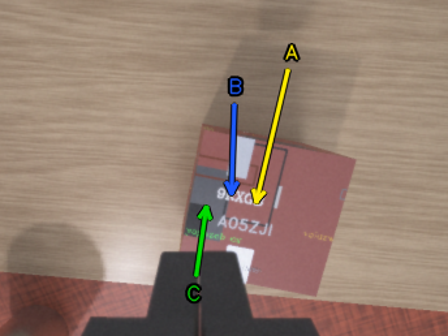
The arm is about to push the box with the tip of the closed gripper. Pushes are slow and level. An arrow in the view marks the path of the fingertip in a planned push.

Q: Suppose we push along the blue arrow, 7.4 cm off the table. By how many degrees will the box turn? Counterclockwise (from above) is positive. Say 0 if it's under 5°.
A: 21
